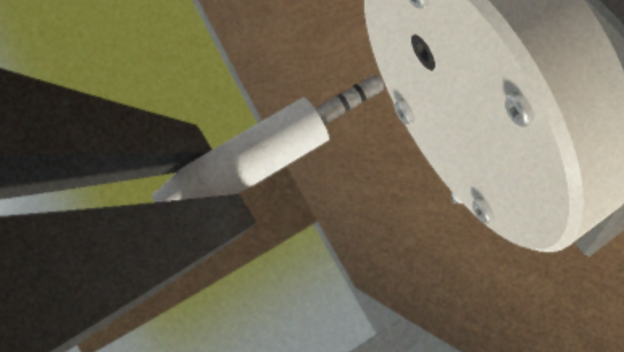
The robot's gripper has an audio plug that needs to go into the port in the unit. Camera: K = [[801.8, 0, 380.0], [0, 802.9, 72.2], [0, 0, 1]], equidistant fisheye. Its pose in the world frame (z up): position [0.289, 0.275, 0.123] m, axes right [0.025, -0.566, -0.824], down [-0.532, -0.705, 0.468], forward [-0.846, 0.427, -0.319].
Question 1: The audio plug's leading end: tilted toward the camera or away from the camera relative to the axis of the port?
toward
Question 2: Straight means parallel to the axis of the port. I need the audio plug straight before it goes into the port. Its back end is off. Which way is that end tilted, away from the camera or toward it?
Away from the camera.
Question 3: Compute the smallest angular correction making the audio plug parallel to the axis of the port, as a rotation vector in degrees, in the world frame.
[0, 2, 0]
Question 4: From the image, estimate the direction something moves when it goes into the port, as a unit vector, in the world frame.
[0.00, 0.00, -1.00]
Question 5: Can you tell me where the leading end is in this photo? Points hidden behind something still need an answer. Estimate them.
[380, 80]
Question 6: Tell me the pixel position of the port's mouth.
[423, 52]
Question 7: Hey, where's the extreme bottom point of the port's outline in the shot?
[428, 61]
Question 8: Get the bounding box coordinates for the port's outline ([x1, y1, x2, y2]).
[417, 43, 429, 61]
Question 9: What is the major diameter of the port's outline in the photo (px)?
21
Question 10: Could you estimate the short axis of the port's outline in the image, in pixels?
8
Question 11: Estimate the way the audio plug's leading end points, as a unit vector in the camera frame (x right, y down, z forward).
[0.83, -0.48, 0.29]
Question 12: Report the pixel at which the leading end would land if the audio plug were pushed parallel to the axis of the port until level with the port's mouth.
[424, 55]
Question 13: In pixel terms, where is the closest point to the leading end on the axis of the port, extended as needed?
[378, 78]
